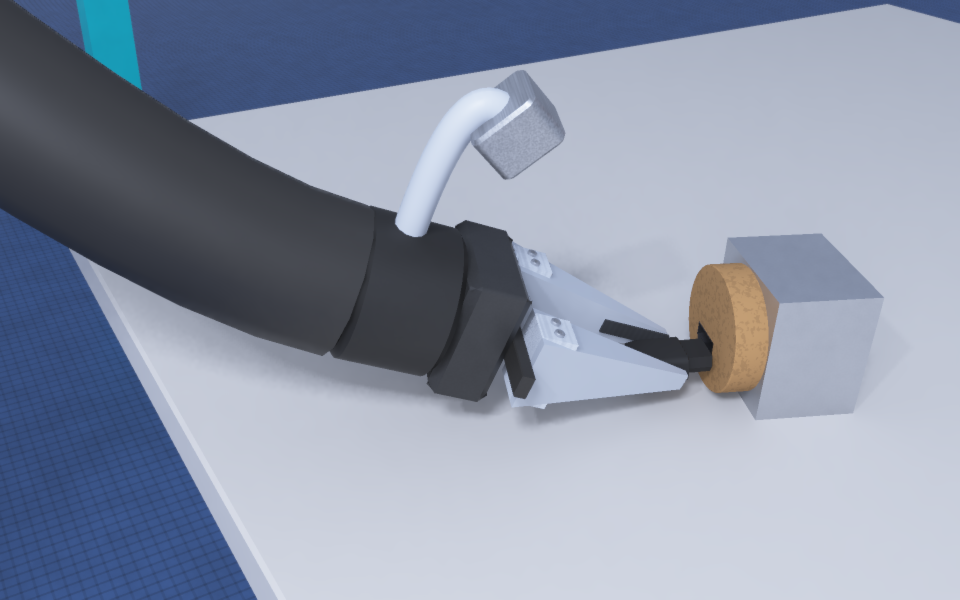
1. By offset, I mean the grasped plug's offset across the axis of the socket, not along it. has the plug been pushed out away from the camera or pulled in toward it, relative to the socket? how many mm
pulled in toward the camera, 5.6 mm
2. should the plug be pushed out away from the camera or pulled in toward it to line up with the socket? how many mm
pushed out away from the camera, 5.6 mm
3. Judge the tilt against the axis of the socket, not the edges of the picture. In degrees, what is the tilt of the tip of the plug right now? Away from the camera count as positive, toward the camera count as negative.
-6°
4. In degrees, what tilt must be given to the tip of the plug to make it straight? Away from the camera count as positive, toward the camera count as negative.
+6°
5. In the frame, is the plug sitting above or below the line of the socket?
Below
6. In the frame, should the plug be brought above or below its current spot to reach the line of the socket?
Above
